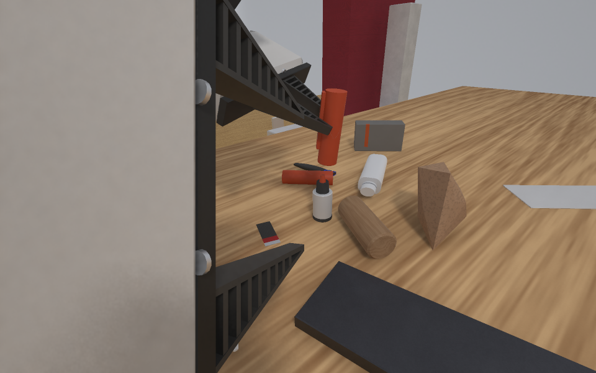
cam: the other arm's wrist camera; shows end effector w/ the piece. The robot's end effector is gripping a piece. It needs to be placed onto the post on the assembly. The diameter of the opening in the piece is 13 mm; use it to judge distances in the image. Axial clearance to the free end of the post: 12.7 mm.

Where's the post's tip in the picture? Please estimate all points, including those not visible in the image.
(322, 174)

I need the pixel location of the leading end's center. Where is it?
(326, 161)

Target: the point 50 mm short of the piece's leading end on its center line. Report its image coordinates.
(335, 100)

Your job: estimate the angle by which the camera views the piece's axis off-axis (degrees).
66.0°

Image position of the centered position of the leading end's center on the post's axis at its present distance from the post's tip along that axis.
(322, 161)

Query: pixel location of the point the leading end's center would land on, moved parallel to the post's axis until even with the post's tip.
(326, 175)

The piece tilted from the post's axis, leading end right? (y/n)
no

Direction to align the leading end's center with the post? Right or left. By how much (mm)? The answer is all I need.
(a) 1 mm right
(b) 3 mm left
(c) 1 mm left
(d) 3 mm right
b

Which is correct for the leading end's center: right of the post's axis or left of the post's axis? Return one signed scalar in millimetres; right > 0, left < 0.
3
